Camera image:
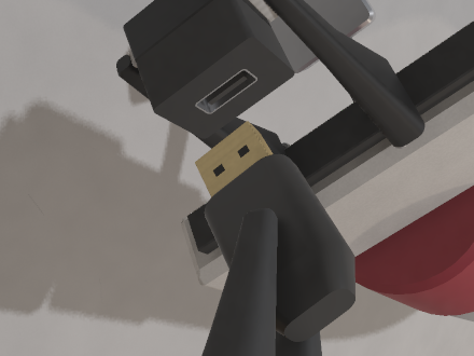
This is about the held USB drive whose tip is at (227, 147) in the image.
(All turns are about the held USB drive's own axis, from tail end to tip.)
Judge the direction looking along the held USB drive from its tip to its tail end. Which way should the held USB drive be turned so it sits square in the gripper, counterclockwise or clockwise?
Counterclockwise

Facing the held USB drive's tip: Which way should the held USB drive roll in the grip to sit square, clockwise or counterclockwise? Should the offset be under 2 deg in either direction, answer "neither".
Counterclockwise

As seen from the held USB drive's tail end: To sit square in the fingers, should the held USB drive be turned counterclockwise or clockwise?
Clockwise
